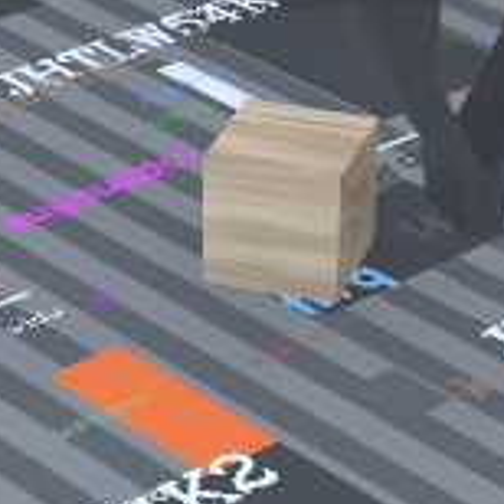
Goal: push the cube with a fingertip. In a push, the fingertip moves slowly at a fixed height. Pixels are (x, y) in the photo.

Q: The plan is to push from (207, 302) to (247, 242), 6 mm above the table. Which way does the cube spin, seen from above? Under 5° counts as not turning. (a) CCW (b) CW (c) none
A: b

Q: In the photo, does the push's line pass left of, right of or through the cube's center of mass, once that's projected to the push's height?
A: Left of it

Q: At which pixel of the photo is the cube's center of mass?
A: (290, 199)

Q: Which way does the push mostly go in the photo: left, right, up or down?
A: up
